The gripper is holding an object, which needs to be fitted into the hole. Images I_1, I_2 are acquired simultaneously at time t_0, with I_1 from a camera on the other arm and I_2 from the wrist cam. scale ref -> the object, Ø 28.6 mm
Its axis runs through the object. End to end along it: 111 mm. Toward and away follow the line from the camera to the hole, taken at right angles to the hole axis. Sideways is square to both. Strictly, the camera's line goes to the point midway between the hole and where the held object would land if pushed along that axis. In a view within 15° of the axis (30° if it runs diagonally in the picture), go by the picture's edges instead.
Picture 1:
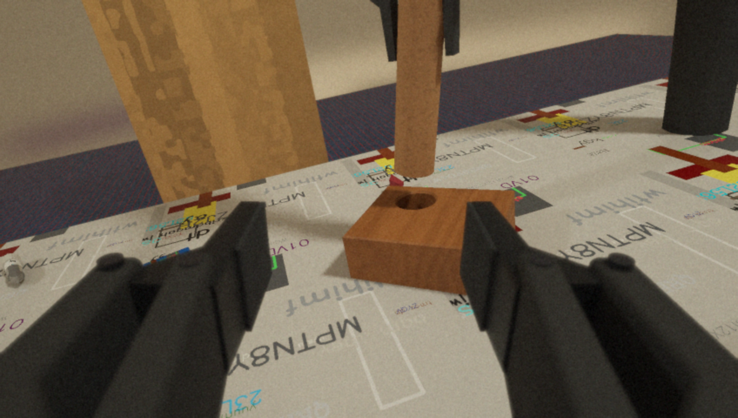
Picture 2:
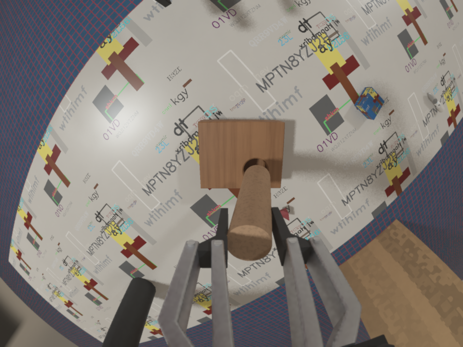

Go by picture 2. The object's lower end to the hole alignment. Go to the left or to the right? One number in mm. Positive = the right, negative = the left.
1

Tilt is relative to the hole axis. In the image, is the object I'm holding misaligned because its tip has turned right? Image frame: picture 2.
Yes
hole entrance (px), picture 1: (416, 199)
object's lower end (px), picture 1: (413, 169)
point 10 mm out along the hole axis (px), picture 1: (414, 187)
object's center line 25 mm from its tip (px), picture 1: (415, 136)
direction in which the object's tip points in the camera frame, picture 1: [0.01, 0.88, 0.47]
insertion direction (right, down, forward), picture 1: [0.16, 0.89, 0.43]
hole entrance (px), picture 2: (255, 170)
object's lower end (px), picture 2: (257, 177)
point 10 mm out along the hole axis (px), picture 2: (256, 173)
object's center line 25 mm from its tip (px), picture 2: (255, 187)
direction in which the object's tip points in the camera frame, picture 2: [0.15, -0.34, 0.93]
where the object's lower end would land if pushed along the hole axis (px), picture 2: (254, 170)
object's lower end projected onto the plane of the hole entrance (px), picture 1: (417, 199)
